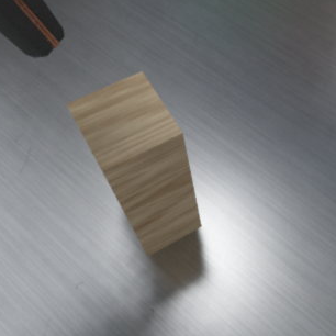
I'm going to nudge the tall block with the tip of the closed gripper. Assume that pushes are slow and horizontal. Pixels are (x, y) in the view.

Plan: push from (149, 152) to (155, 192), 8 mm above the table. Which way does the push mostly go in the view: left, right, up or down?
down

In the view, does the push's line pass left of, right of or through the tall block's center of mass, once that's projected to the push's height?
Through it

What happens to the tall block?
It slides along with almost no turn.
